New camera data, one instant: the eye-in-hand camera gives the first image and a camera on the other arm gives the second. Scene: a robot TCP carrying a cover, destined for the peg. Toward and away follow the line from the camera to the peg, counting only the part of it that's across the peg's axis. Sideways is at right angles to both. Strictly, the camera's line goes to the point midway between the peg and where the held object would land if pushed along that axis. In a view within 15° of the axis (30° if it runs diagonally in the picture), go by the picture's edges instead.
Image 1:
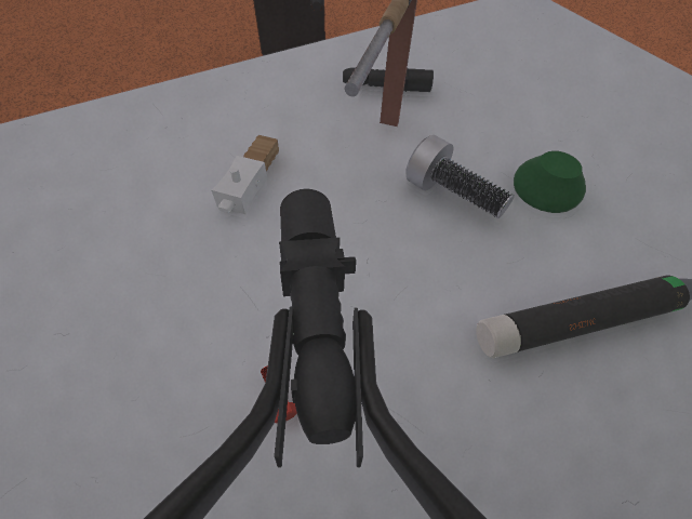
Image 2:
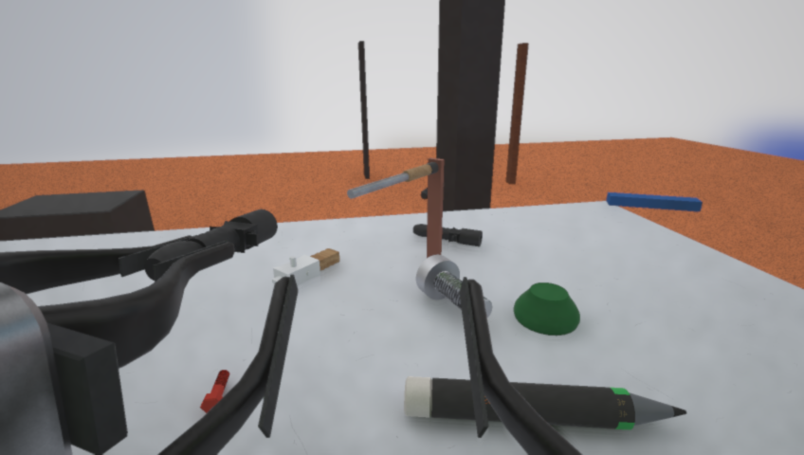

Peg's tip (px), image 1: [351, 89]
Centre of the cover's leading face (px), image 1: [305, 208]
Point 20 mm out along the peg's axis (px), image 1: [335, 118]
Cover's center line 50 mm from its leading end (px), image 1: [321, 356]
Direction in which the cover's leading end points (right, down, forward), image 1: [-0.14, -0.74, 0.66]
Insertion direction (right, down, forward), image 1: [0.31, -0.78, 0.55]
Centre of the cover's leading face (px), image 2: [263, 224]
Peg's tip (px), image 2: [350, 194]
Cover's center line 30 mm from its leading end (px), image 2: [225, 240]
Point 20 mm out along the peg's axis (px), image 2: [326, 201]
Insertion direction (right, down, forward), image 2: [0.61, -0.29, 0.74]
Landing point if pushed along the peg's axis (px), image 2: [357, 193]
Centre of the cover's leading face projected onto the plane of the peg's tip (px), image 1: [367, 89]

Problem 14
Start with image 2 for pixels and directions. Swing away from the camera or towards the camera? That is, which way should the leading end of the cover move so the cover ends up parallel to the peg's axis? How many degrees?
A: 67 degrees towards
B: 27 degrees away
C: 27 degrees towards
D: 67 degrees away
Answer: C

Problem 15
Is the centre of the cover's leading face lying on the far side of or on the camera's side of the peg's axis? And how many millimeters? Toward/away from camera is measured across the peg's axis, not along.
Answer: Camera's side, 6.6 mm

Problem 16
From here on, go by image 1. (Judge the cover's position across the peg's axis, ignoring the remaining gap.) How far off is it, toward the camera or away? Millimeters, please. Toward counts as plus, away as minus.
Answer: +3.9 mm

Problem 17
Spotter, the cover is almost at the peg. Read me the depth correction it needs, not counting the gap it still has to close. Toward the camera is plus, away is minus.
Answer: -3.9 mm
